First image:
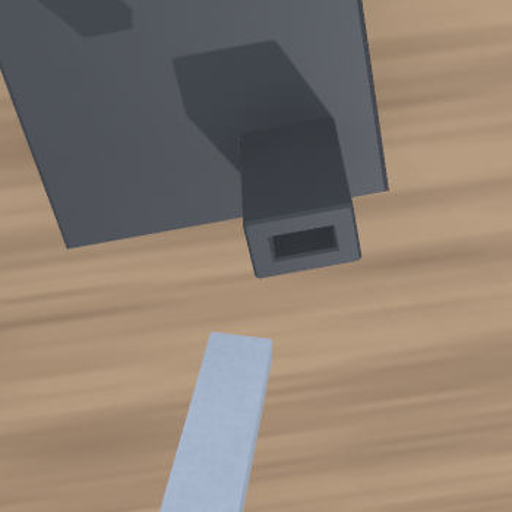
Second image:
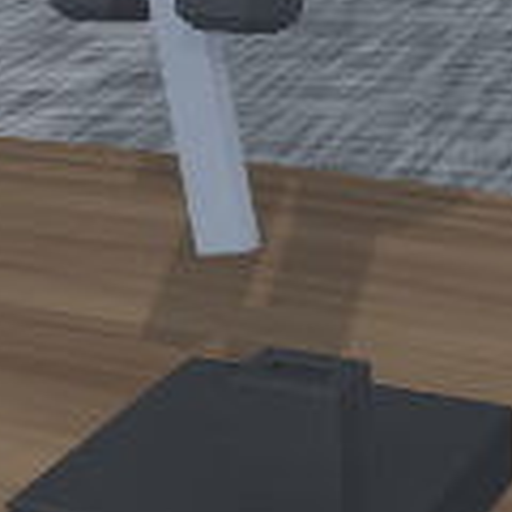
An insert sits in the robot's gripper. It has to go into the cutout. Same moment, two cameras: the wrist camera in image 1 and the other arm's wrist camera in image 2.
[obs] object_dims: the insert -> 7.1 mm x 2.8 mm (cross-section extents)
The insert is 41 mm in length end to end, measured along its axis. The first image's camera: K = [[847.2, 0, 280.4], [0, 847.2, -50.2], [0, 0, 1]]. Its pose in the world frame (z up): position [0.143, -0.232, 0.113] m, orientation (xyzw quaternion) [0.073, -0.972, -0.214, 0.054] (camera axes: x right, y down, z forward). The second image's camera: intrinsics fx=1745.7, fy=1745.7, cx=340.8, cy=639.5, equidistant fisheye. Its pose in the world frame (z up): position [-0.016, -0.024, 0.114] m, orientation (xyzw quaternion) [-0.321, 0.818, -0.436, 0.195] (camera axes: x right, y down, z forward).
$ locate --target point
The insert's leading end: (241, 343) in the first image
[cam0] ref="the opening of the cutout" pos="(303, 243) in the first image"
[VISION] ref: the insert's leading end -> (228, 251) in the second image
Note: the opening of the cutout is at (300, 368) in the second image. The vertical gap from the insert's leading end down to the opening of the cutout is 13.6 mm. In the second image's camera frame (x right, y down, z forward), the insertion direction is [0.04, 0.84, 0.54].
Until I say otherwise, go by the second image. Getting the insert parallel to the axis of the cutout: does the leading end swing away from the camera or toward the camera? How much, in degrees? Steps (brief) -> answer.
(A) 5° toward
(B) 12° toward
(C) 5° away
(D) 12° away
If it were straight, the insert would be seen about 70° from end-on
It's seen about 82° from end-on
Its tail end leans 82 - 70 = 12° away from the camera, so its leading end points toward the camera
Final answer: D
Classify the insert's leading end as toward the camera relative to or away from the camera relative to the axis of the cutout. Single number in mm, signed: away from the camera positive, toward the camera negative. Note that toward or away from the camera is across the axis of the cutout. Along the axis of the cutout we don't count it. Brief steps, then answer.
The second image: leading end at (228, 251), cutout at (300, 368)
The first image: leading end at (241, 343), cutout at (303, 243)
Let g be the gap along the axis, d the offset away from the second image's camera, and s the offset to the right in the second image
s ≈ -7.5 mm
In the second image it looks 14.1 mm out along the axis: 0.91 g + 0.41 d + 0.01 s = 14.1
In the first image it looks 9.8 mm out along the axis: 0.7 g - 0.61 d - 0.37 s = 9.8
Solving: g = 13.7 mm, d = 4.2 mm
Final answer: 4.2
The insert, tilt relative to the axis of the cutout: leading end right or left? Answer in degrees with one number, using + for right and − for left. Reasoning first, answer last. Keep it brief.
Leading end at (228, 251)
20 mm back along its center line: (196, 83)
If it were straight, that would be at (217, 86)
The difference has a component of 21.4 px left
At about 8.86 px/mm, that's 21.4 / 8.86 = 2.4 mm
Its tail end leans asin(2.4 / 20) = 7° that way, so its leading end points right
Final answer: 7
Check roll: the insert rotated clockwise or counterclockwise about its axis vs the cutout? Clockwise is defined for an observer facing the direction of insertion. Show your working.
Across its leading end, its midline runs from (205, 253) to (252, 250)
Matched to the cutout, that would run from (202, 254) to (255, 248)
So it's rolled about 10° clockwise
Final answer: clockwise
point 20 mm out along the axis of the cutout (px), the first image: (321, 380)
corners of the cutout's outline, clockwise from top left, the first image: (270, 238), (332, 227), (336, 248), (275, 260)
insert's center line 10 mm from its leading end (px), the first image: (224, 418)
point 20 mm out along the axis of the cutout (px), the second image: (291, 207)
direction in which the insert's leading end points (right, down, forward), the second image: [0.17, 0.91, 0.37]
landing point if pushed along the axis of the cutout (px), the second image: (236, 358)
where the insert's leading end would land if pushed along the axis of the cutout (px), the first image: (238, 255)
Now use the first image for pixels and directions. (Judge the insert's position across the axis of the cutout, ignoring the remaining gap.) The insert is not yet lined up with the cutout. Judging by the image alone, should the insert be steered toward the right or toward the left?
Toward the right
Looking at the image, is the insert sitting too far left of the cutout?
Yes
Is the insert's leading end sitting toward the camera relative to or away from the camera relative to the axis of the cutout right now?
away
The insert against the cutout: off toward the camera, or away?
away
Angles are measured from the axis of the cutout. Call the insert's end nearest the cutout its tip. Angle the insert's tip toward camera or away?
toward
